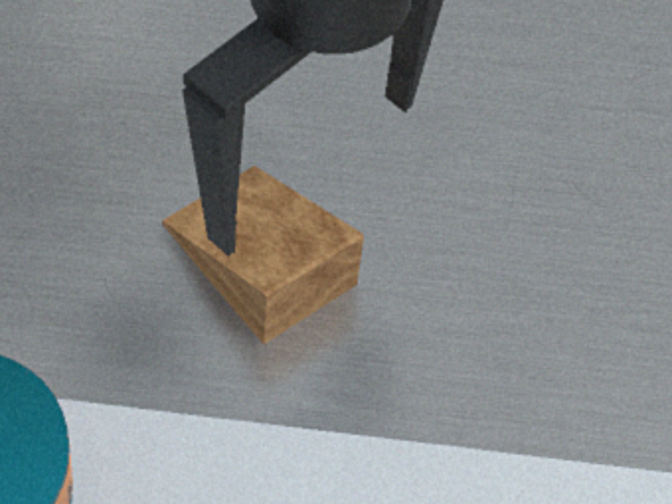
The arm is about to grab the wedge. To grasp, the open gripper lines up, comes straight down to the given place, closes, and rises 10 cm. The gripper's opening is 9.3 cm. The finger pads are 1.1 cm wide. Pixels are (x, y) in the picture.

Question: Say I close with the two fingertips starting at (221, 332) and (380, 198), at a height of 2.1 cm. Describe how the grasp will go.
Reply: It's held firmly, and lifts cleanly.
